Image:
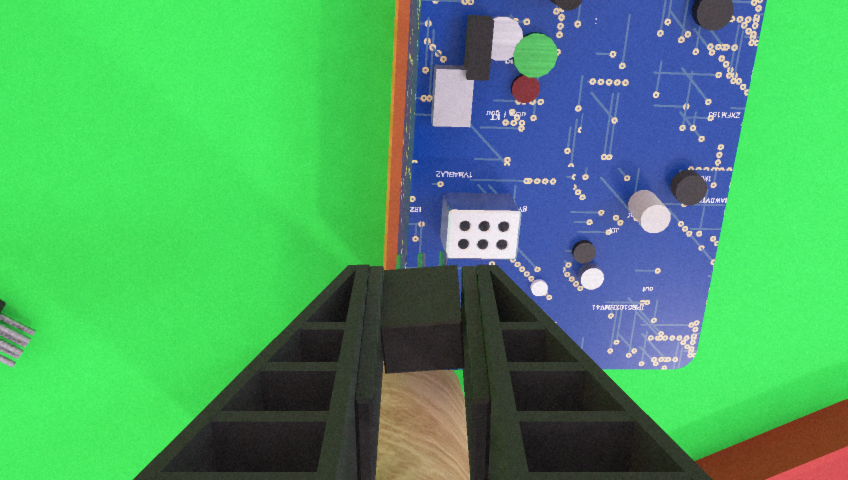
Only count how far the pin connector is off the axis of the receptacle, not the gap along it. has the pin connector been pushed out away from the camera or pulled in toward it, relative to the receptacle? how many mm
pulled in toward the camera, 3.7 mm

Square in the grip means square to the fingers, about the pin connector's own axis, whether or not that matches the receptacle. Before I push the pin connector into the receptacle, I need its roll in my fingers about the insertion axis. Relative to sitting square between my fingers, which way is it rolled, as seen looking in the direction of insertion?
Counterclockwise

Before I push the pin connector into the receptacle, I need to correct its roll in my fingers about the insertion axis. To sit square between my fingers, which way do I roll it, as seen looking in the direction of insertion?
Clockwise

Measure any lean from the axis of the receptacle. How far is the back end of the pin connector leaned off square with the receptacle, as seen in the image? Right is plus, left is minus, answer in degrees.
-5.9°

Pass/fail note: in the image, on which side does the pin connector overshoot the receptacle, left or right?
Left

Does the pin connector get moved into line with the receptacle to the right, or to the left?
right

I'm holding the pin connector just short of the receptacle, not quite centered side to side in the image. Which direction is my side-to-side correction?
Rightward.

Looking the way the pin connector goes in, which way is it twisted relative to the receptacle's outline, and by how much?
Counterclockwise, 8.4°

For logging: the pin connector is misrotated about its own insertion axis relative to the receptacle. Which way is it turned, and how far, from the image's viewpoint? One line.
counterclockwise 8.4 degrees

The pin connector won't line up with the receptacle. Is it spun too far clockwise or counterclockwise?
It's spun 8.4° too far counterclockwise.
